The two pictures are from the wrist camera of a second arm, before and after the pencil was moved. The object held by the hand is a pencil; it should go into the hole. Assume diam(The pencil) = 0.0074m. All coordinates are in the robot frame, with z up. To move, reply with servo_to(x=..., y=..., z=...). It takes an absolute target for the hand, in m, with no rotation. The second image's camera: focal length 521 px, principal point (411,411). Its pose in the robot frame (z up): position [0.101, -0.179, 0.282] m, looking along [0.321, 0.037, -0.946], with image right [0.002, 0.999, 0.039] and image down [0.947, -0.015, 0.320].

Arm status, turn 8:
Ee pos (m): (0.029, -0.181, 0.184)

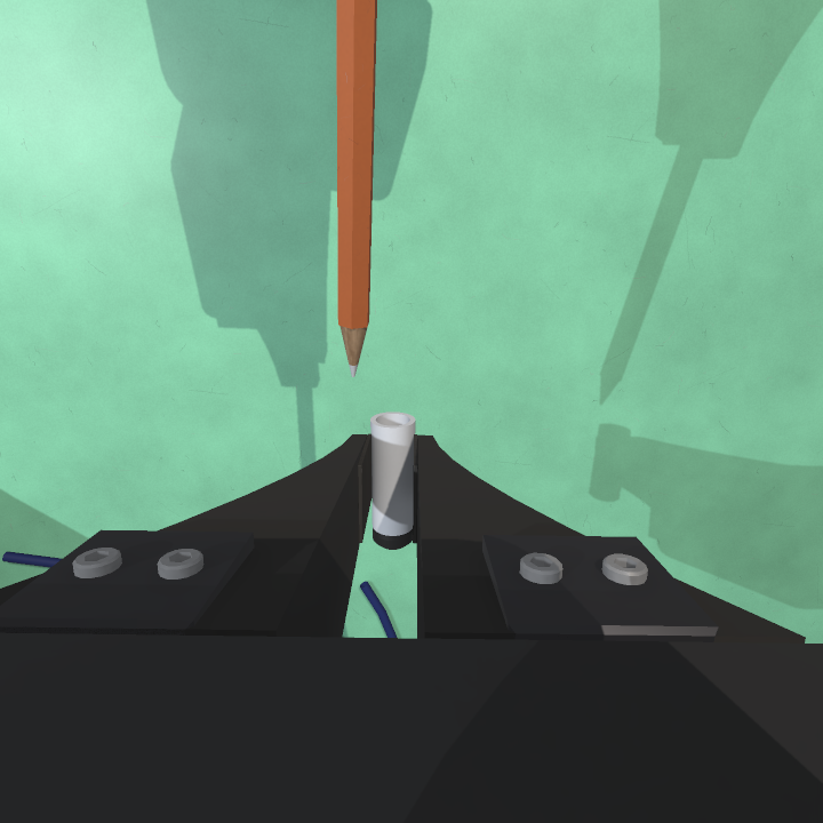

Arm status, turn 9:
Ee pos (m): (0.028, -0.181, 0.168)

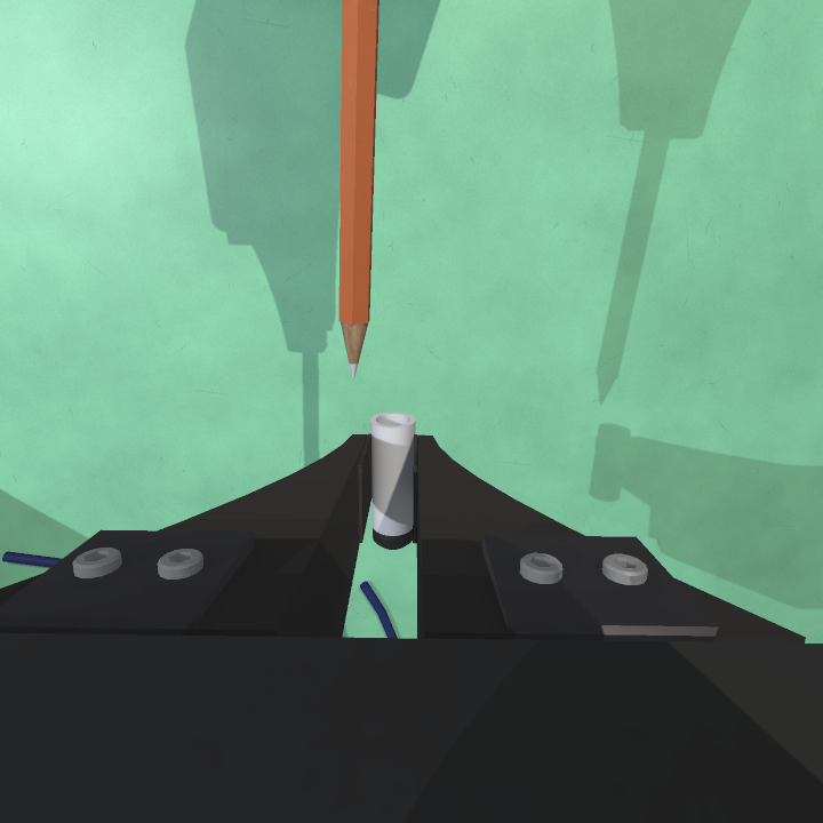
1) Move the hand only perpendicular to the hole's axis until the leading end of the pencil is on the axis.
servo_to(x=0.028, y=-0.172, z=0.167)
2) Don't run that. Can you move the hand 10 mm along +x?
servo_to(x=0.038, y=-0.181, z=0.168)
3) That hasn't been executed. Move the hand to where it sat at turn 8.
servo_to(x=0.029, y=-0.181, z=0.184)
